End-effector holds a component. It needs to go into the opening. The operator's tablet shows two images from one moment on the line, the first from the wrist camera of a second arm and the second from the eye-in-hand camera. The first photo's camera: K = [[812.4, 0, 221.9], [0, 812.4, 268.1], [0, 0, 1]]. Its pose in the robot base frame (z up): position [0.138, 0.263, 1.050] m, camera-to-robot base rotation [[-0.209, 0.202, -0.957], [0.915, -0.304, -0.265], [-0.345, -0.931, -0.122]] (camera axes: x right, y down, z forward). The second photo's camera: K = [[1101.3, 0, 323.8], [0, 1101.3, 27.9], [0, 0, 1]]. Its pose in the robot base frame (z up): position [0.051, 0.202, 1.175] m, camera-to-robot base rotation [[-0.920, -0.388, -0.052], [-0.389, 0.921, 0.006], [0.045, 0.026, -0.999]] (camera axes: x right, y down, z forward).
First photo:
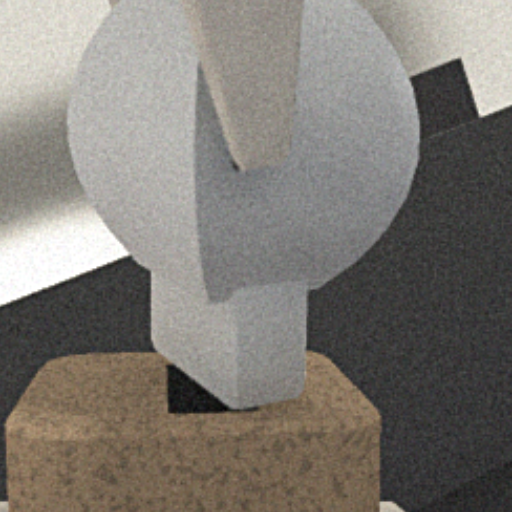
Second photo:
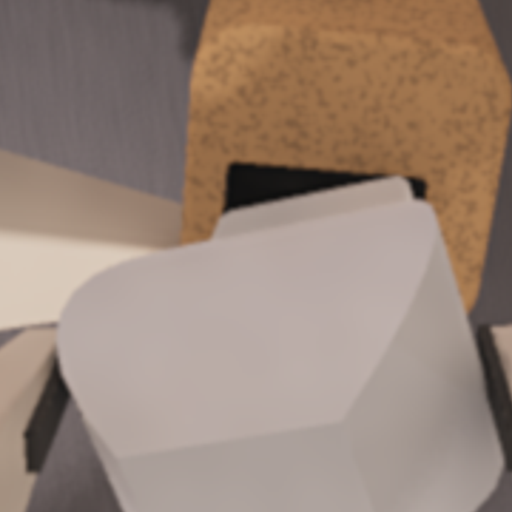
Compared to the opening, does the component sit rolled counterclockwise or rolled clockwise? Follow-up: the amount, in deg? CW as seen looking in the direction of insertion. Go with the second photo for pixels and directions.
counterclockwise, 23 degrees
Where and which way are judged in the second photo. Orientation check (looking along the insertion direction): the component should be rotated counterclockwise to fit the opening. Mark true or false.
False
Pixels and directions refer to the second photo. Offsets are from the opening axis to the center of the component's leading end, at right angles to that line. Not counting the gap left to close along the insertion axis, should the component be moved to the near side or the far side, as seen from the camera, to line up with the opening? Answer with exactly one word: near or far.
near
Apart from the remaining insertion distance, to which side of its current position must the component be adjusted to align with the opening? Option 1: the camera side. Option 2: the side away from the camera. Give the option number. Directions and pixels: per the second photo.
1
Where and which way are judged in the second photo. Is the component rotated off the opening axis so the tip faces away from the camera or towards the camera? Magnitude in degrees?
away, 1 degree
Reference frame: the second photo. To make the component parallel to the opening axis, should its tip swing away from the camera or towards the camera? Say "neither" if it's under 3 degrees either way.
neither
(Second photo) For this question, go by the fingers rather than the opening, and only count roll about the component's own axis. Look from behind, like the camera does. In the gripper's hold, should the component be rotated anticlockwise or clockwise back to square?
It should be rotated clockwise by 17 degrees.
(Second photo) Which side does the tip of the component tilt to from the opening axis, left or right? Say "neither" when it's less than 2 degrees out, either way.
right
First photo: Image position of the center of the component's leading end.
(221, 370)
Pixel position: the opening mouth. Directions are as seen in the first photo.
(207, 384)
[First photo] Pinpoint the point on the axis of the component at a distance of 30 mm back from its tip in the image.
(223, 153)
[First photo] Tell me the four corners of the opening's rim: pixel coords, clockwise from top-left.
(166, 363), (239, 361), (261, 411), (167, 414)
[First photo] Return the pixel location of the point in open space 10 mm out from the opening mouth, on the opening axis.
(207, 313)
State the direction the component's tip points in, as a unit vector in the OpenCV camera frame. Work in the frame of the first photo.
[-0.01, 0.97, 0.24]
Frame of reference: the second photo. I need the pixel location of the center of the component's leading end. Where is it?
(322, 225)
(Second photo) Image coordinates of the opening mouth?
(323, 205)
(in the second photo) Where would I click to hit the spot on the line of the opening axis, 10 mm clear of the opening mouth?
(324, 244)
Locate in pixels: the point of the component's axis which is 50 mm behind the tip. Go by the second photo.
(254, 492)
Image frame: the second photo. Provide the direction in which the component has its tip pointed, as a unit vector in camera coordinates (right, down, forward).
[0.13, -0.35, 0.93]
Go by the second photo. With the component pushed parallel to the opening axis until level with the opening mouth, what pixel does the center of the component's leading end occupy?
(322, 217)
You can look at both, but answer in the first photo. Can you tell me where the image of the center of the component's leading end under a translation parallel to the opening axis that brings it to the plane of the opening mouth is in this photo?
(222, 384)
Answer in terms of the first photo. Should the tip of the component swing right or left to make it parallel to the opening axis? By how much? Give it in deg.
right, 1 degree
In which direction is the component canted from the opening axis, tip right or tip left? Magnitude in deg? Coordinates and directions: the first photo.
left, 1 degree
